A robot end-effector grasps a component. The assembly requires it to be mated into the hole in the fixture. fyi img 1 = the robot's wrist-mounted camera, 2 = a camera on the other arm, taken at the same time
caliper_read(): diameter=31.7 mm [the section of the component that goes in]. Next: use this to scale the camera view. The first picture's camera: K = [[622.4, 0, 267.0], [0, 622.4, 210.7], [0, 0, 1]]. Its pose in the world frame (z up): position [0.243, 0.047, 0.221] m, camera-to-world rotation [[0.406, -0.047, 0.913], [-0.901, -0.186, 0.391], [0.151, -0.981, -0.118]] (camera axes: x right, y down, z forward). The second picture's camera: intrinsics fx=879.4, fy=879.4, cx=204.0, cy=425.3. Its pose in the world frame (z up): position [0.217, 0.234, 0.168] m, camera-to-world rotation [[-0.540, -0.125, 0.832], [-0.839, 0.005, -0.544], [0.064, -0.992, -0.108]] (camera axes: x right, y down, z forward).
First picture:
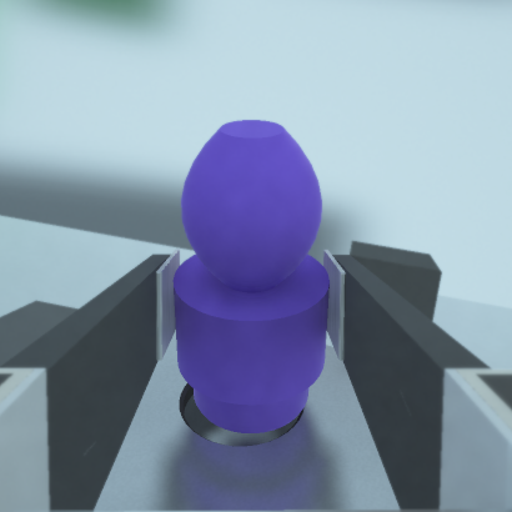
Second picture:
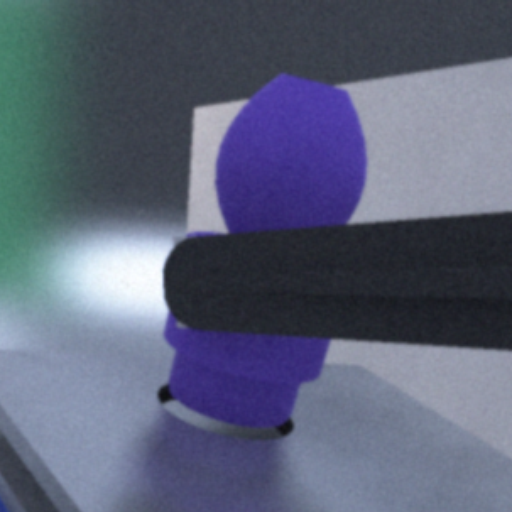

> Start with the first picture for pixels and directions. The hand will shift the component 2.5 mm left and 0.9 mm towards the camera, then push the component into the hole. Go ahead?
Yes. It's already straight, so go ahead.
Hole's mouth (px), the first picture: (242,399)
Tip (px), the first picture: (251,393)
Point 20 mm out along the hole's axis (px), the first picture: (241,339)
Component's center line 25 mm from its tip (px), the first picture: (251,317)
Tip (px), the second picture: (229,401)
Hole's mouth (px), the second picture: (225,408)
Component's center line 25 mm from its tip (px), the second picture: (254,305)
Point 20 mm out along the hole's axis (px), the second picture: (246,332)
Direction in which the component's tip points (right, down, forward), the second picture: [-0.23, 0.90, 0.37]
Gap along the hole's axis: 1.1 mm
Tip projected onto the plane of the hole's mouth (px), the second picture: (227,405)
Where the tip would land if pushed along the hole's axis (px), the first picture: (251,397)
